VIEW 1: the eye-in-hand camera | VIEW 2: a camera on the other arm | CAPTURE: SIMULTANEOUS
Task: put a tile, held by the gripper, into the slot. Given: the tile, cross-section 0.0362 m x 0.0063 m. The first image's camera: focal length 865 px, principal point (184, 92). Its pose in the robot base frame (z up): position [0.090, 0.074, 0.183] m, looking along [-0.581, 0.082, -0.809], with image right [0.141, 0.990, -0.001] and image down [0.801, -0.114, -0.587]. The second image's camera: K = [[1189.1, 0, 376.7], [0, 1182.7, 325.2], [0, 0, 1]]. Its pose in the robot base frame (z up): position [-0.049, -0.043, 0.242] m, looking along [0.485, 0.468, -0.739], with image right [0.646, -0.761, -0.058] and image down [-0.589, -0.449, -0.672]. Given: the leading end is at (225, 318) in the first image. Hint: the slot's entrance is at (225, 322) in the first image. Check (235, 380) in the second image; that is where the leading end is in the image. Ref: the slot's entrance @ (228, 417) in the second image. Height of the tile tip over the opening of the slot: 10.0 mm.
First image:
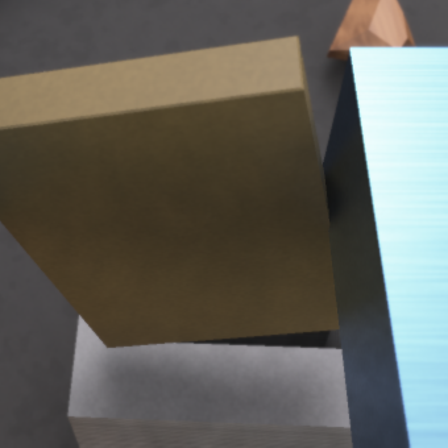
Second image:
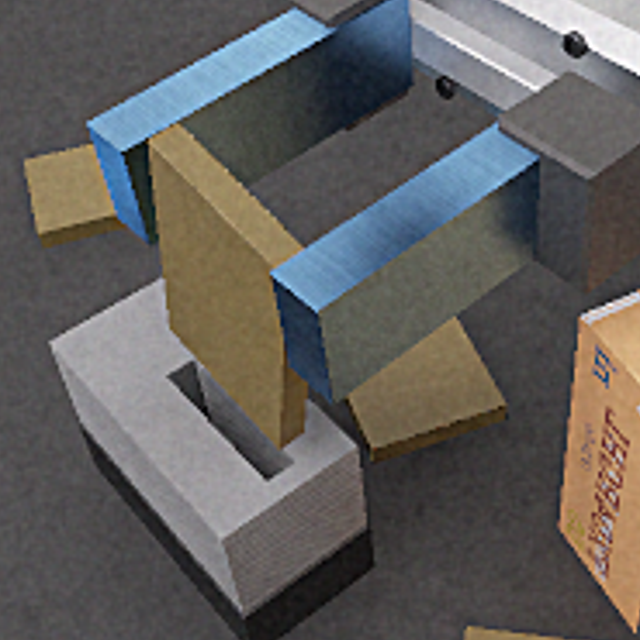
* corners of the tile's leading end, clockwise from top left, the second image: (169, 329), (193, 313), (304, 433), (279, 451)
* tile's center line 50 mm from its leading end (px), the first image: (136, 139)
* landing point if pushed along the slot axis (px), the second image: (242, 410)
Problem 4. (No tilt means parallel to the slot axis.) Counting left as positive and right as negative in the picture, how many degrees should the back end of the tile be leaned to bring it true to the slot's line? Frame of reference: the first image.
-13°
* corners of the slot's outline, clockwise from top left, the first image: (112, 296), (340, 305), (343, 349), (108, 340)
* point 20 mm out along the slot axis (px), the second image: (213, 355)
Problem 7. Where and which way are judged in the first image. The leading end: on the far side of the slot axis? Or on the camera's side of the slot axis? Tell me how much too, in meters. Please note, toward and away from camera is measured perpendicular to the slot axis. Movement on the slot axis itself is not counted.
camera's side, 0.0032 m
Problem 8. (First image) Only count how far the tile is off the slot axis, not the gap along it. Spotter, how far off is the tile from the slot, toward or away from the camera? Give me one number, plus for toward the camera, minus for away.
+3.2 mm
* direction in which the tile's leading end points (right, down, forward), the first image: [0.22, 0.58, 0.79]
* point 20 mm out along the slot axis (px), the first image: (230, 270)
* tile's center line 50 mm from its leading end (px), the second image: (231, 232)
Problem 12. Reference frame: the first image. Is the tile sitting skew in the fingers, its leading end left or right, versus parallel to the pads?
right
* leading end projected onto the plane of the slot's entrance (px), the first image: (223, 342)
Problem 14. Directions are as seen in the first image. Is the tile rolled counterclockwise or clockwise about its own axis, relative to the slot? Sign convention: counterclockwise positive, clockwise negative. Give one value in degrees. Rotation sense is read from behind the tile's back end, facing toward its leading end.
2
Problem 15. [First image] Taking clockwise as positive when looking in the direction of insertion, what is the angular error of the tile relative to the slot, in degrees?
-2°
